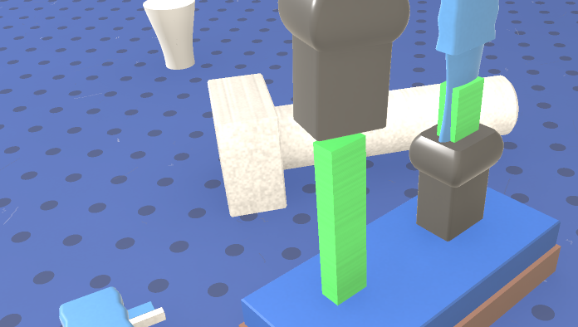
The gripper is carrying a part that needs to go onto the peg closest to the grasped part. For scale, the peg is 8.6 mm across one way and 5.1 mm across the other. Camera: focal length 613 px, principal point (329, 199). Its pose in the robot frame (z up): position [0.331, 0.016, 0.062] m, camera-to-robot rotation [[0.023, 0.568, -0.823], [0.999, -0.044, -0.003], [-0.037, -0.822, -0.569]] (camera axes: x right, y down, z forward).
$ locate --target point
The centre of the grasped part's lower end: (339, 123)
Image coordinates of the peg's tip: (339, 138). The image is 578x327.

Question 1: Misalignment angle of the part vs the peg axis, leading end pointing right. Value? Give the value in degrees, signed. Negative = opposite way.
-3
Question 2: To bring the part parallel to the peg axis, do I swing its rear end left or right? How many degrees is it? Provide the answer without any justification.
Left, 3 degrees
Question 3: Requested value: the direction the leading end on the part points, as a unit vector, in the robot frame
[0.05, -0.06, -1.00]
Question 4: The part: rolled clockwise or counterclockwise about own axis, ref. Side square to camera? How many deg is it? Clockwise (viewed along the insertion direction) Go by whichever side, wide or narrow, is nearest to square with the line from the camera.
Counterclockwise, 28 degrees
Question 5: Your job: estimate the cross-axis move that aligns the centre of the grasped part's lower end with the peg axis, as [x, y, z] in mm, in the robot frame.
[0.0, 0.0, 0.0]
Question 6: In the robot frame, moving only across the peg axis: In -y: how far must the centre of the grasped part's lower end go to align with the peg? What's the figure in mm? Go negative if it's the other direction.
0.0
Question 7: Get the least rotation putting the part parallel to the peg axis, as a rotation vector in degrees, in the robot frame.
[3, 3, 0]
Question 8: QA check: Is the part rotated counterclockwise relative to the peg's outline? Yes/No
No
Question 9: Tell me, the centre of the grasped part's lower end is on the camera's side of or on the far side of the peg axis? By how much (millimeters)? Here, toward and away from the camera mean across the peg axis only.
0.0 mm
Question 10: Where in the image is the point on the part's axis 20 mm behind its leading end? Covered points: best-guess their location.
(342, 12)
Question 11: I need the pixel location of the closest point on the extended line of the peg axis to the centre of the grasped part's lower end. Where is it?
(339, 123)
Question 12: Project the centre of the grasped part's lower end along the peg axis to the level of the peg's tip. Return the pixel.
(339, 138)
